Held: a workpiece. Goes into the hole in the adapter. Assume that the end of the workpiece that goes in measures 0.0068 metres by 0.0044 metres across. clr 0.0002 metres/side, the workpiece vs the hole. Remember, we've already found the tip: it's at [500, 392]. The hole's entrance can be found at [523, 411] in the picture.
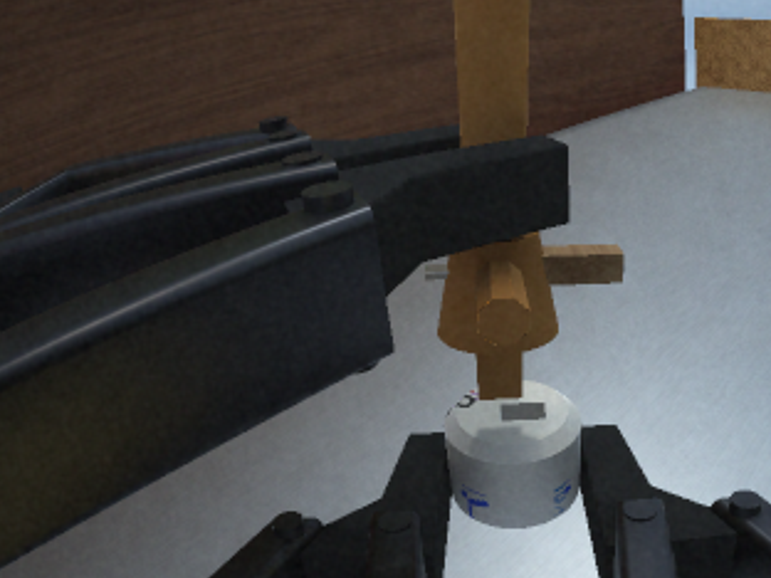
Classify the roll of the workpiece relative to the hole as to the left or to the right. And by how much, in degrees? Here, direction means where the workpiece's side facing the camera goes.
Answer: Right, 2.7 degrees

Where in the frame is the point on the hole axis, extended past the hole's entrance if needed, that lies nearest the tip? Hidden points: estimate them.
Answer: [522, 382]

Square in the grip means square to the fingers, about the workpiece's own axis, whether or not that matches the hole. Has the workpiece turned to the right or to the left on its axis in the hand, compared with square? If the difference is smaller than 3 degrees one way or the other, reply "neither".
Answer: Left

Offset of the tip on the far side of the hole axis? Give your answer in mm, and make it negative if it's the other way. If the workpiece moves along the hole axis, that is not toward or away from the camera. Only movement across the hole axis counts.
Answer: -2.3

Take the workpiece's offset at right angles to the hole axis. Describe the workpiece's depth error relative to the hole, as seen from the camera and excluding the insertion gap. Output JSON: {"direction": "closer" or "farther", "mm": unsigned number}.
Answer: {"direction": "closer", "mm": 2.3}

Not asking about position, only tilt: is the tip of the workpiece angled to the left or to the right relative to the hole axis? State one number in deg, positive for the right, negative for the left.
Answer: -1.1

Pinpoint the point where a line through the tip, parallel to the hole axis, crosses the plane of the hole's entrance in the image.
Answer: [501, 420]

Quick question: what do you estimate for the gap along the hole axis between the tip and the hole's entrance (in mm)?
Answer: 5.5 mm

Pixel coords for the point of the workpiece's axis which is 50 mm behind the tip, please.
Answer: [492, 54]
